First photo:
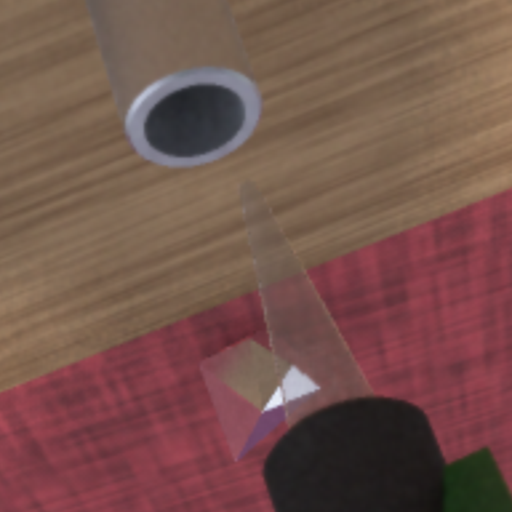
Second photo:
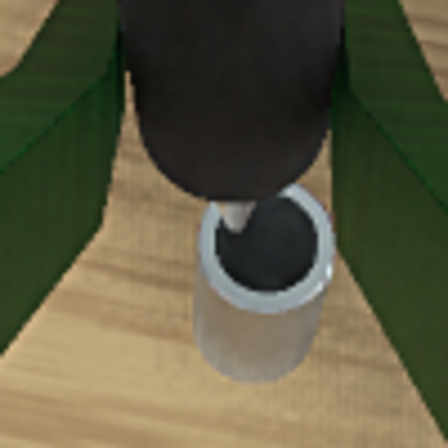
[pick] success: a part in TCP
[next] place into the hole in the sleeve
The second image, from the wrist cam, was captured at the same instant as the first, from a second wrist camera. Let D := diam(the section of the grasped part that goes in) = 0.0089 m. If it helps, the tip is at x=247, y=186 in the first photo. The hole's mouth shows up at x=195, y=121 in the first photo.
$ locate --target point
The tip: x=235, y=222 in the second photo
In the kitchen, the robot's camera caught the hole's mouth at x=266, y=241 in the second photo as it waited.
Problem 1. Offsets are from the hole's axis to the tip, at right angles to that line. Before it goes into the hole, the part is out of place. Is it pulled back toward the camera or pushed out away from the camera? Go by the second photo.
Pulled back
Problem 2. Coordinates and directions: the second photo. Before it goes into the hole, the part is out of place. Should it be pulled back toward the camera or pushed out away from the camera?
Pushed out
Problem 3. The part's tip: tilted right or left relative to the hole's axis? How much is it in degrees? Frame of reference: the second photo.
Right, 2°
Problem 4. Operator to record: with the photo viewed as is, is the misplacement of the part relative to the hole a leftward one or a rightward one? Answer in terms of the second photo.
Leftward
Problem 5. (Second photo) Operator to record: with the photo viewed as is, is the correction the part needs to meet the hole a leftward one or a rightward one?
Rightward
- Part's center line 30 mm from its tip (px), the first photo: x=342, y=440
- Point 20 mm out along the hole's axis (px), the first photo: x=246, y=278
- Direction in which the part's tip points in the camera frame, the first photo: [-0.31, -0.82, 0.47]
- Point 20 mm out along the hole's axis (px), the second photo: x=276, y=178
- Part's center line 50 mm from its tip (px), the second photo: x=231, y=19
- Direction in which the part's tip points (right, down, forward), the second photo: [0.02, 0.41, 0.91]
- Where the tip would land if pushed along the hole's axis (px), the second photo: x=231, y=257
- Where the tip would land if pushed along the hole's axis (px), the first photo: x=216, y=96
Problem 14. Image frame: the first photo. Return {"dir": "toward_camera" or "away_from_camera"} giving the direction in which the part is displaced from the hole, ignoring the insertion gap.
{"dir": "toward_camera"}
